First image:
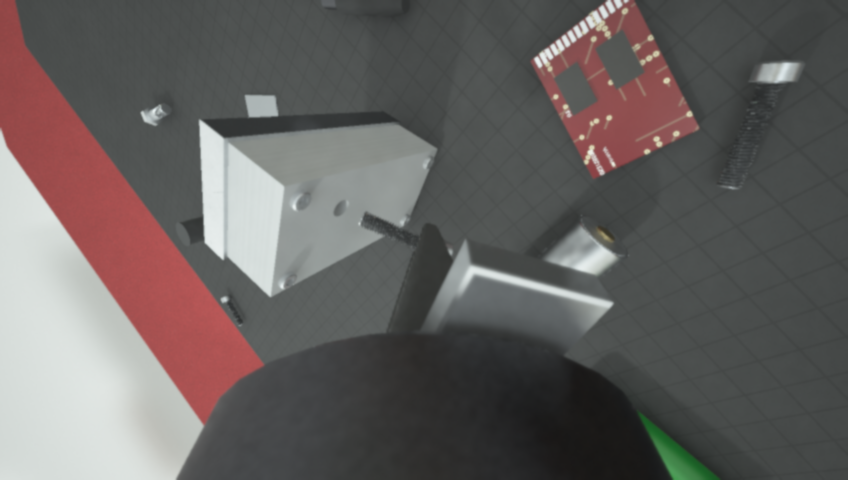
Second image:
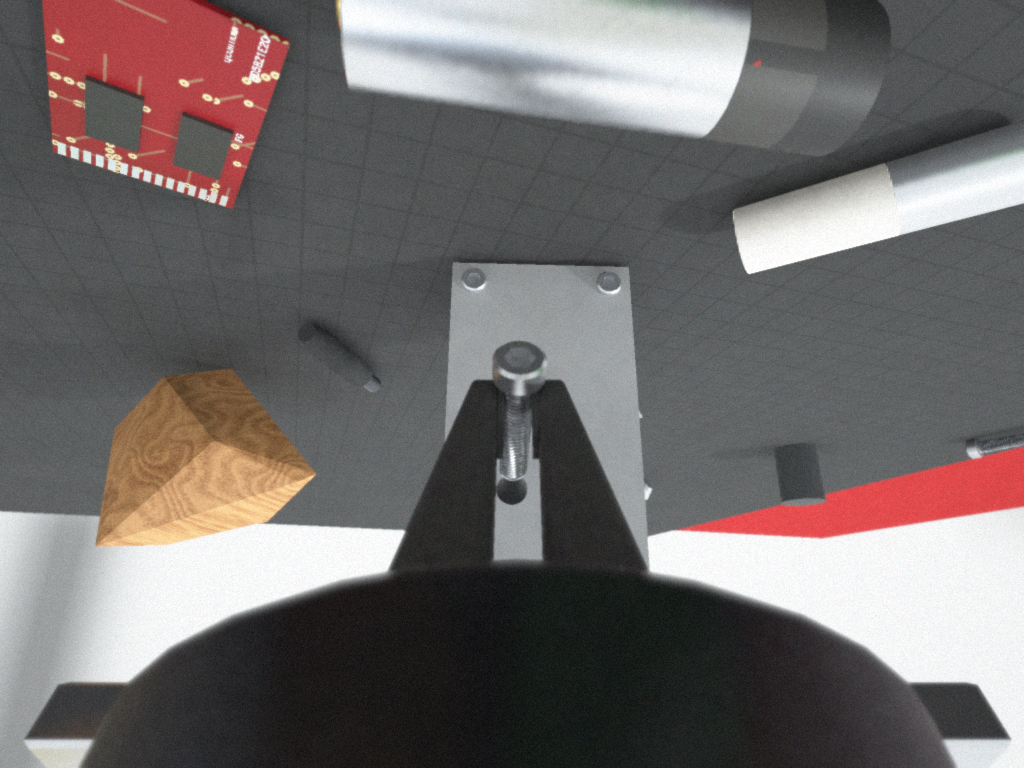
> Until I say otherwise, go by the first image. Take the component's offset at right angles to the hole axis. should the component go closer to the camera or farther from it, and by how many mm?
closer to the camera, 1.9 mm
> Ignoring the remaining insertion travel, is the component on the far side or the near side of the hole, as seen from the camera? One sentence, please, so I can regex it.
It is on the far side.
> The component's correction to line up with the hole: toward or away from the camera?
Toward
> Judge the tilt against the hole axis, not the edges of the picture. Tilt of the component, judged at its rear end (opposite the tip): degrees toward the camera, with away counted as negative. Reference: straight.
-16.8°
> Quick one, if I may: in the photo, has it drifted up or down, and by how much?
Up, 1.6 mm
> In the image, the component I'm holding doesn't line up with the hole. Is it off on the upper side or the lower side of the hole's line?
upper
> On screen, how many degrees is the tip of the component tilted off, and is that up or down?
13.6°, down
